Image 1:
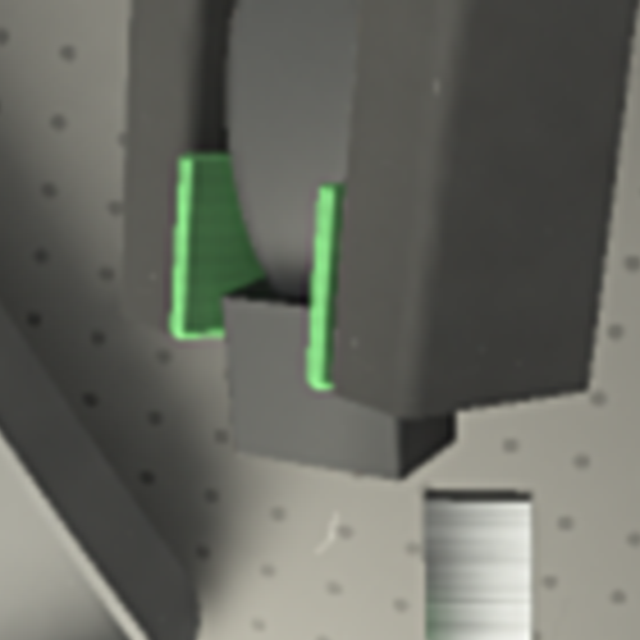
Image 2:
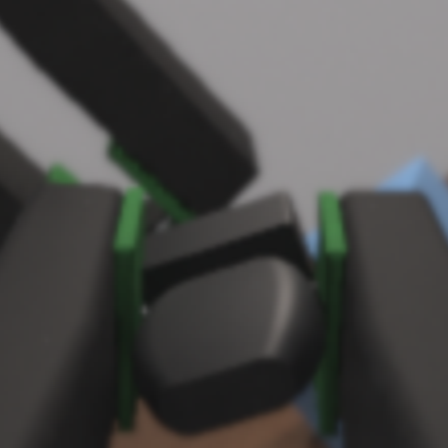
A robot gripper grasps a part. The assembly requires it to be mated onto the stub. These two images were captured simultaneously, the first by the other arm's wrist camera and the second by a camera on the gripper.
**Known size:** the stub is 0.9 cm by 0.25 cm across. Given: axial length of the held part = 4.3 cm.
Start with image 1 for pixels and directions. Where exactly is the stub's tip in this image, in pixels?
x=477, y=495

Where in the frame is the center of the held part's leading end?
x=345, y=448

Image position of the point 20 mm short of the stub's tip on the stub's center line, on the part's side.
x=474, y=269

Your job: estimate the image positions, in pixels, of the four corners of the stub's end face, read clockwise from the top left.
x=425, y=488, x=532, y=490, x=530, y=503, x=422, y=500

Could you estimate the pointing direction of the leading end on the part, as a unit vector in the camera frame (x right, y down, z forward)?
[0.04, 0.99, 0.12]

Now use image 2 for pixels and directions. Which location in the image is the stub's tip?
x=132, y=288

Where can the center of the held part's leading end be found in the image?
x=230, y=254

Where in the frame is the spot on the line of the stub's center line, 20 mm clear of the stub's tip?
x=107, y=343

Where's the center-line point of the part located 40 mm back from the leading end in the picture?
x=227, y=384

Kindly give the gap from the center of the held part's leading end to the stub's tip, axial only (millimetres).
2.5 mm

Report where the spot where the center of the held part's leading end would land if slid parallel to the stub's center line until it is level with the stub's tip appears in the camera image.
x=231, y=248

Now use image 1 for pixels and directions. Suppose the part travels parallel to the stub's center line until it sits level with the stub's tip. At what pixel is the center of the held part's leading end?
x=346, y=474

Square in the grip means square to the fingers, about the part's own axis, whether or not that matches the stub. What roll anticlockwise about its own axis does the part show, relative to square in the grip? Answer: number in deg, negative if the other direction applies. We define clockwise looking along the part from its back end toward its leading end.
20.5

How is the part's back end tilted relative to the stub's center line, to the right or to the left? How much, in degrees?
Left, 1.4°

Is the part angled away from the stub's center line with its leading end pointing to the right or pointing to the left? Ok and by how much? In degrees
Right, 1.4°

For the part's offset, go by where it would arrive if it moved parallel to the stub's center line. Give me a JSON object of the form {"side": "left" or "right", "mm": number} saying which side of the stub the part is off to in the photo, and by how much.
{"side": "left", "mm": 11.0}

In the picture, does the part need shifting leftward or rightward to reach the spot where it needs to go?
It needs shifting rightward.

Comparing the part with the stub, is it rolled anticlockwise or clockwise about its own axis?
Clockwise

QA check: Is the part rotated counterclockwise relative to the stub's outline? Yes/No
No

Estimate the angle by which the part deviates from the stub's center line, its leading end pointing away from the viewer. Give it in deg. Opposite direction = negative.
-2.7

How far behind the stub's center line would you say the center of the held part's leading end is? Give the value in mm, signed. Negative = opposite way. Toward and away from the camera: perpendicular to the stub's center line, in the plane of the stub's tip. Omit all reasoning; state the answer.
5.0

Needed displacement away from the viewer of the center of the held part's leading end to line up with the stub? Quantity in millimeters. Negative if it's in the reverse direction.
-5.0

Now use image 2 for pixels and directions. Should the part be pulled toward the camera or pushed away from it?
pushed

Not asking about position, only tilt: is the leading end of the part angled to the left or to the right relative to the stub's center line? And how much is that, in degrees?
Left, 3.0°

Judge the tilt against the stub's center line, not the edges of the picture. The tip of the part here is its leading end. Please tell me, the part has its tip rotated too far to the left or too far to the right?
Too far to the left.
